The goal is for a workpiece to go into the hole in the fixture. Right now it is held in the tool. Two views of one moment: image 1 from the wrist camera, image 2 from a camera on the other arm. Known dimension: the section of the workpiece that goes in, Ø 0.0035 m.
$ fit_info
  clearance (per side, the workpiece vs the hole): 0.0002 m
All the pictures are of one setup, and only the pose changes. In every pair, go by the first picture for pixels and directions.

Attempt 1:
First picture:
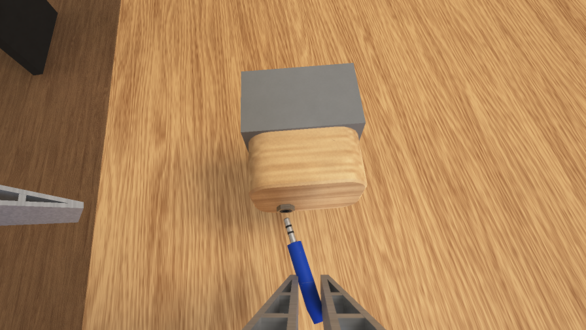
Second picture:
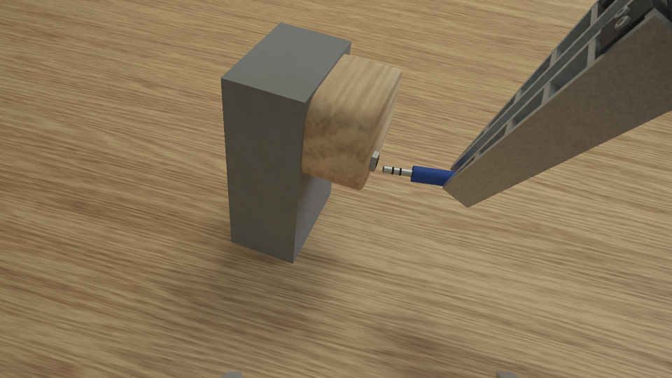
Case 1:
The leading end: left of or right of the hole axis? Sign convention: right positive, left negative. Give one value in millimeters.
-0.1

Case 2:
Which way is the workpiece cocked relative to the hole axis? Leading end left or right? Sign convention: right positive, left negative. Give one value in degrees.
-14

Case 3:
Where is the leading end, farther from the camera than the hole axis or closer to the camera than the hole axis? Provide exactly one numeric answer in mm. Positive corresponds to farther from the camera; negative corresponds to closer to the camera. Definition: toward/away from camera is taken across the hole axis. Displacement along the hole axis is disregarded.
2.9

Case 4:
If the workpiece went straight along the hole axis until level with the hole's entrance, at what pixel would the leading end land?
[285, 212]

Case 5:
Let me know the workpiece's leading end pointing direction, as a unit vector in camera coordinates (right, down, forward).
[-0.31, -0.86, 0.40]

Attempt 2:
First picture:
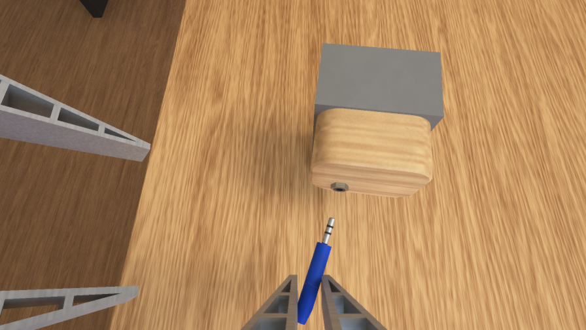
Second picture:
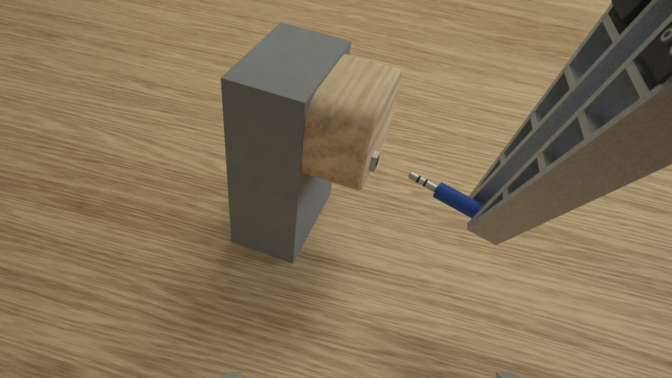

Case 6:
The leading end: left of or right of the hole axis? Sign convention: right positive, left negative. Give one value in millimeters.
-2.2

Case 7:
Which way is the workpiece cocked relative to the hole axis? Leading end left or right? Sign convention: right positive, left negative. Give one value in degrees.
12

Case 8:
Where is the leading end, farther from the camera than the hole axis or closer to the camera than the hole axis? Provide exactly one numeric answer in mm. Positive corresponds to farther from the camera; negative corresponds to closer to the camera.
-1.0

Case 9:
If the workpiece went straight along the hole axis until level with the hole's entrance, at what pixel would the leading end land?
[335, 188]

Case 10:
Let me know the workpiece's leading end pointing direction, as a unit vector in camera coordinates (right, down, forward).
[0.33, -0.91, 0.25]

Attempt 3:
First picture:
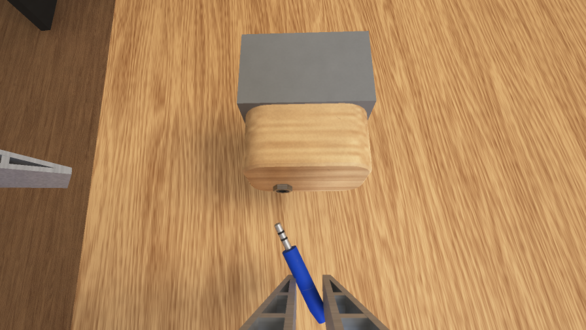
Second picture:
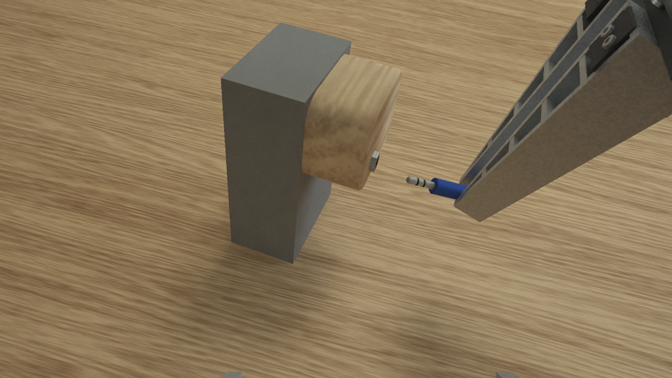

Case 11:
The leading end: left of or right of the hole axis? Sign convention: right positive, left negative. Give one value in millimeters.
-2.7

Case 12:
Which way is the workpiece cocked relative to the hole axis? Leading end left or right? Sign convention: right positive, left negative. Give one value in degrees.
-26

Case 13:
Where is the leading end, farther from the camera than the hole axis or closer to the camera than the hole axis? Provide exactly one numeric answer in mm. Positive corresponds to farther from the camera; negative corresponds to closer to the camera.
2.2

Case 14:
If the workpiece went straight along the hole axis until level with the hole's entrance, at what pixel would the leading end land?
[277, 192]

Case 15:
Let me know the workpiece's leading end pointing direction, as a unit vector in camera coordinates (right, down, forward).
[-0.43, -0.90, 0.03]

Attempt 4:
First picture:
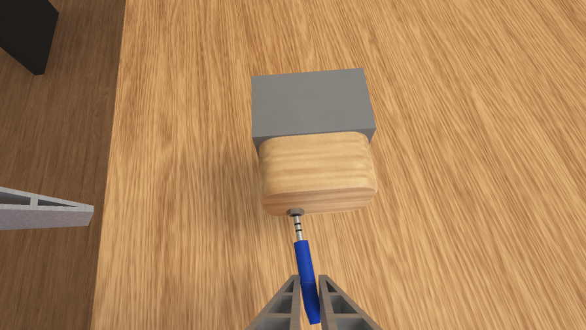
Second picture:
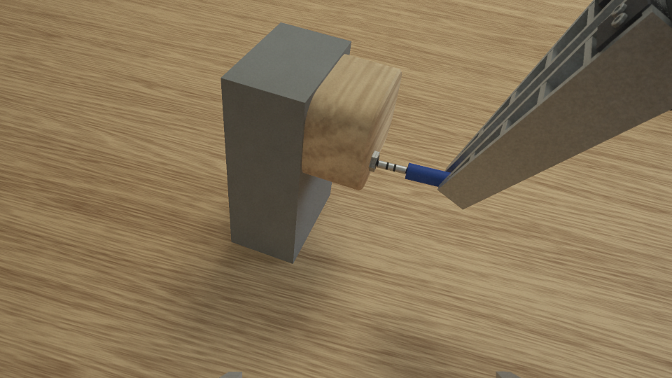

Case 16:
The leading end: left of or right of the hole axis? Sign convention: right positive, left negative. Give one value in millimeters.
0.3

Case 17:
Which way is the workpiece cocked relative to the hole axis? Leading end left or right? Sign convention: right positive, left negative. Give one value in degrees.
-6

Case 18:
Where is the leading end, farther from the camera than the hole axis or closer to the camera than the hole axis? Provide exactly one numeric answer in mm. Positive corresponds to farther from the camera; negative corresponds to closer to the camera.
1.0

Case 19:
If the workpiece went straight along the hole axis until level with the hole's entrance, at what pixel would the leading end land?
[296, 215]

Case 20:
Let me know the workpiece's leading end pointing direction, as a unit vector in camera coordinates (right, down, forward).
[-0.17, -0.90, 0.41]

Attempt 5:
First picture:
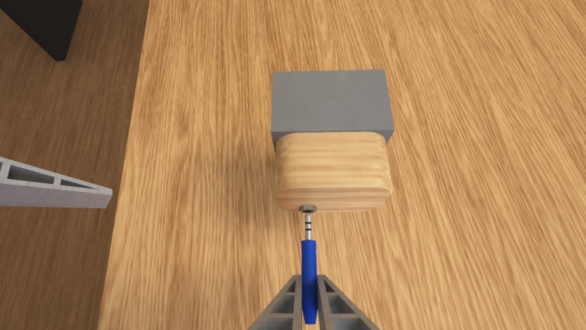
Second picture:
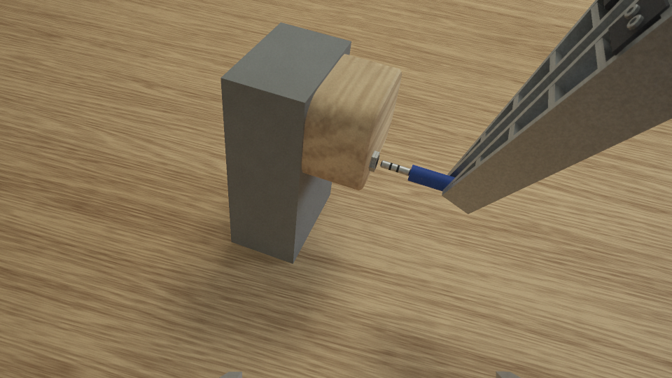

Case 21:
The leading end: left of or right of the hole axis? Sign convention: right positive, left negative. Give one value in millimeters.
0.0

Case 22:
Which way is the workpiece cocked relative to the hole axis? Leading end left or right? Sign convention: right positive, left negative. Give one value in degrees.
0

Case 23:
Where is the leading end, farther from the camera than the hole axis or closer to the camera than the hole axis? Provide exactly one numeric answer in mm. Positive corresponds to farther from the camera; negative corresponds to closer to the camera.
0.0

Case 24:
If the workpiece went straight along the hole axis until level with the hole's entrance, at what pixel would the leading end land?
[307, 211]

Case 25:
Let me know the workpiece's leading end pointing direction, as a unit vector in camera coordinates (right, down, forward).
[0.00, -0.91, 0.41]
